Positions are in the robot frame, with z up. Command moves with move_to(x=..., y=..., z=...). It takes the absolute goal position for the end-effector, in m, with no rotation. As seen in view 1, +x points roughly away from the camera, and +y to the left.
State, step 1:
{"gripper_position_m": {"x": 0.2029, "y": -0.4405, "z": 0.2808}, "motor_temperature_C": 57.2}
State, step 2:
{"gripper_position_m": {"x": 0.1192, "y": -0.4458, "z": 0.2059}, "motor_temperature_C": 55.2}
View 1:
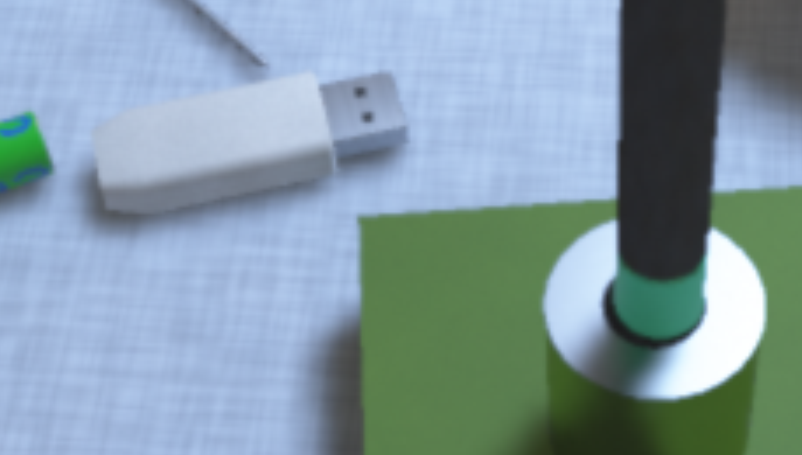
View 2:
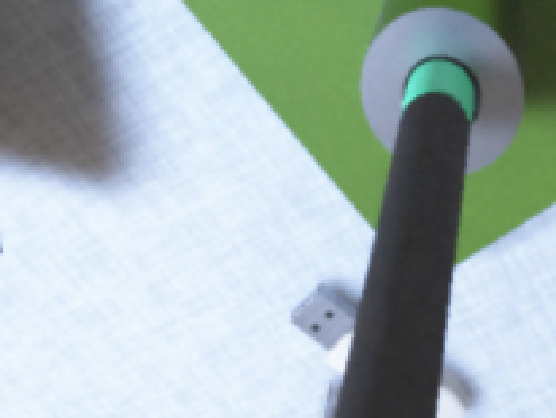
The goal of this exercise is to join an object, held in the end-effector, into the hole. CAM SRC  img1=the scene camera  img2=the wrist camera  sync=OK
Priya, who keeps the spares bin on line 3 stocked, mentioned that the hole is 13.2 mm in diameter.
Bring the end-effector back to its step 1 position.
move_to(x=0.2029, y=-0.4405, z=0.2808)

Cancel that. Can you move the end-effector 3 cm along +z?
move_to(x=0.1192, y=-0.4458, z=0.2359)
